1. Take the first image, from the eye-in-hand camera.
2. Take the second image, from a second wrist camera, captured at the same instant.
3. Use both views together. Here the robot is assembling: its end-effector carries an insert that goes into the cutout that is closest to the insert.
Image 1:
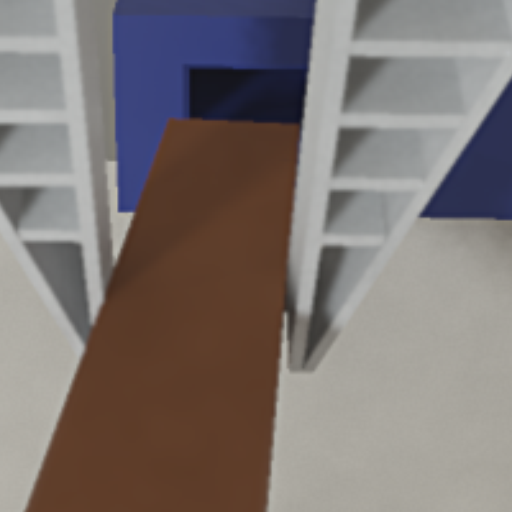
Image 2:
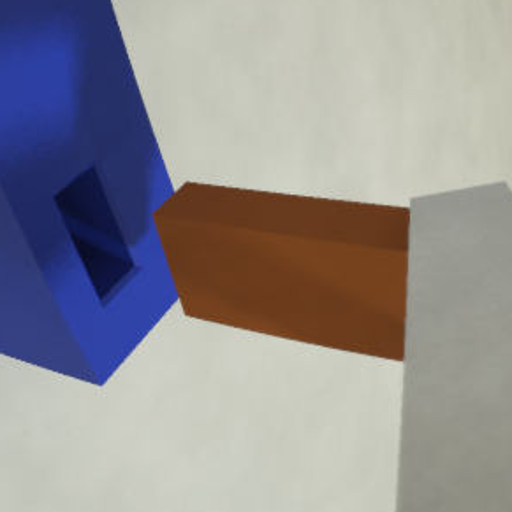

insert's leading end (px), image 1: [233, 150]
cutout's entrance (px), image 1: [252, 101]
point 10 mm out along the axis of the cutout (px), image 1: [253, 121]
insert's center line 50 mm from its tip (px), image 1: [200, 300]
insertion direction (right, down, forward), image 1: [0.04, -0.53, 0.85]
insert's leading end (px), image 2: [185, 250]
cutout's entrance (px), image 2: [100, 234]
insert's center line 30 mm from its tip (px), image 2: [345, 277]
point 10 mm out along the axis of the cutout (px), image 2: [140, 238]
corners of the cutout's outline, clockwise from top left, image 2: [57, 197], [97, 164], [138, 266], [104, 301]
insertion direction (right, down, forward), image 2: [-0.90, 0.01, 0.44]
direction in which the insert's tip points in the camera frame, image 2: [-0.91, -0.07, 0.40]
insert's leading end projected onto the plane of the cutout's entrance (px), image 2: [114, 242]
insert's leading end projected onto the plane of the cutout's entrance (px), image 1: [232, 114]
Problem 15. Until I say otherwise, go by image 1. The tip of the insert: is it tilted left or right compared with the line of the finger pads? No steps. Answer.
right
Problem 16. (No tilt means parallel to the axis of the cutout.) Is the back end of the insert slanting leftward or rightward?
It slants leftward.
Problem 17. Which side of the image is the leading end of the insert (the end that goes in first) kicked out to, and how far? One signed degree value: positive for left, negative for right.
-5°
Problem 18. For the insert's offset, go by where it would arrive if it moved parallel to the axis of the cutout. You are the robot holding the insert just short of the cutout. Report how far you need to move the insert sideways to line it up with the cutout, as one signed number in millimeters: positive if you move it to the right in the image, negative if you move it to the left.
+3.6 mm
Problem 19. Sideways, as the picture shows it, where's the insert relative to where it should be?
Too far left
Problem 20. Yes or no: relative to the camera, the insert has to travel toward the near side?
Yes
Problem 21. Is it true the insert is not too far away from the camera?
No
